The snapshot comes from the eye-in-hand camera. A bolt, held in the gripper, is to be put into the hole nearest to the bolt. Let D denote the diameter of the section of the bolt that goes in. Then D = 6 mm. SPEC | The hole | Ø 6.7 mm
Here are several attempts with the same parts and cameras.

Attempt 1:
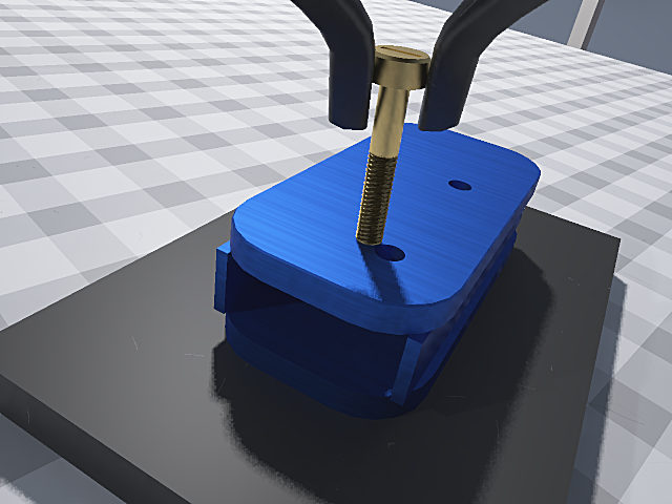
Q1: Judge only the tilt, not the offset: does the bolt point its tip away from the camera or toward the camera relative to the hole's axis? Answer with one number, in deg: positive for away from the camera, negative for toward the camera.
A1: 0.5
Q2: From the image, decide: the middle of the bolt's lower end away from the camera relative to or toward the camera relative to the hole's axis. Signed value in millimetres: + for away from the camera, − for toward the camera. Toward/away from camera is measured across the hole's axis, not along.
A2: 3.2
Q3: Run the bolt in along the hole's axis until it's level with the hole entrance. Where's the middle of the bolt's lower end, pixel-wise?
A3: (368, 240)
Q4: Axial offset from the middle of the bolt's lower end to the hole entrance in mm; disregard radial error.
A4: 0.3 mm

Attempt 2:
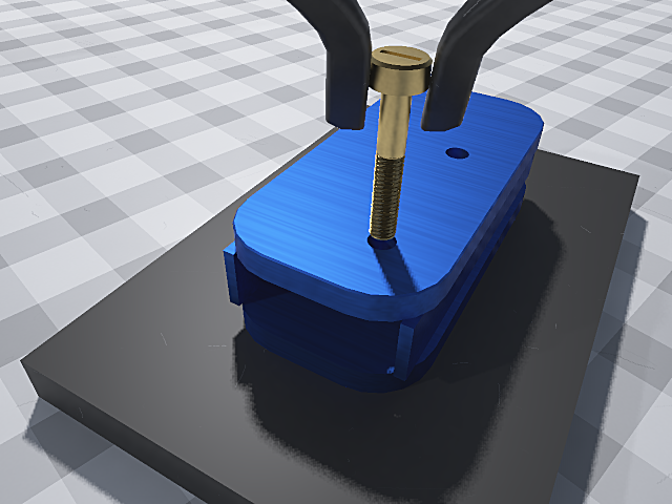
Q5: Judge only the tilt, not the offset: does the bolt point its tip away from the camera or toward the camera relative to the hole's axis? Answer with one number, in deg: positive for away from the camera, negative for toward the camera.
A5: 0.0
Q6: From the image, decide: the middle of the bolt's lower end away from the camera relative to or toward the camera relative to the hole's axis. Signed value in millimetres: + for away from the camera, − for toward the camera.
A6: 0.2
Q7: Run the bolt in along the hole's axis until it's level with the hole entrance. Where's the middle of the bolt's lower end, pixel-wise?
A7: (381, 240)
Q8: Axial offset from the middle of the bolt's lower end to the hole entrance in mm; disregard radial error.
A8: 1.9 mm
